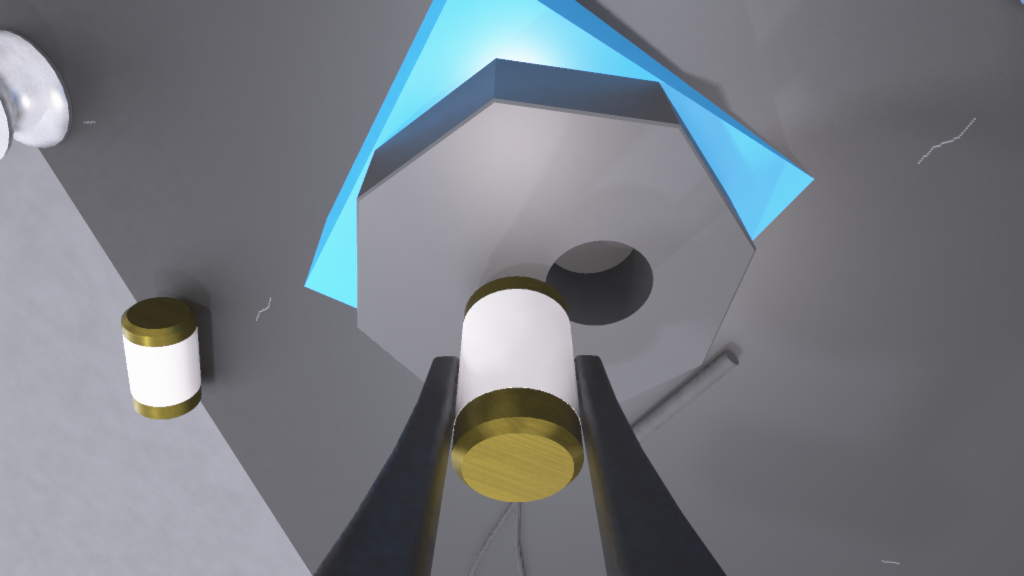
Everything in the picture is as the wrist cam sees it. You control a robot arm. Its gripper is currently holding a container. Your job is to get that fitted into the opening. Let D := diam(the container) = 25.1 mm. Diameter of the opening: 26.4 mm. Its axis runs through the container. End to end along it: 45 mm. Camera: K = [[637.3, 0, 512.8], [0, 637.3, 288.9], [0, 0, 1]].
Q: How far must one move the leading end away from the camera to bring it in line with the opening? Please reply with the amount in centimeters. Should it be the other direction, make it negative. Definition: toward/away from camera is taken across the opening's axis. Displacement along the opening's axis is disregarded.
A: -0.22
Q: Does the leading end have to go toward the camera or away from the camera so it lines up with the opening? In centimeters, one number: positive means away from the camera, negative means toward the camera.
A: -0.22
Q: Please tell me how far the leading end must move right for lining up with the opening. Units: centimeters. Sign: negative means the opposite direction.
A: 2.05
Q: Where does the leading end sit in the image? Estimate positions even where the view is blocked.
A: (516, 312)
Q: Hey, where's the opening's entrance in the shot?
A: (599, 285)
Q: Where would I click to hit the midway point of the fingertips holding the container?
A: (516, 369)
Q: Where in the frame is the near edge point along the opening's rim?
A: (597, 240)
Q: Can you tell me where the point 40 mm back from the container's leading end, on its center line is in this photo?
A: (517, 446)
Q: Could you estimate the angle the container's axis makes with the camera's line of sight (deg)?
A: 40°
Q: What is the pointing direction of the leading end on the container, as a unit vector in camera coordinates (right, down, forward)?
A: [0.00, -0.62, 0.78]
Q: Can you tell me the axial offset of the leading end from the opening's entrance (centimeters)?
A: 0.48 cm
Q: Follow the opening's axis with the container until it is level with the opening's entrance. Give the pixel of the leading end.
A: (516, 299)
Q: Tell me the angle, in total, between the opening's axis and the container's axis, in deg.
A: 0°
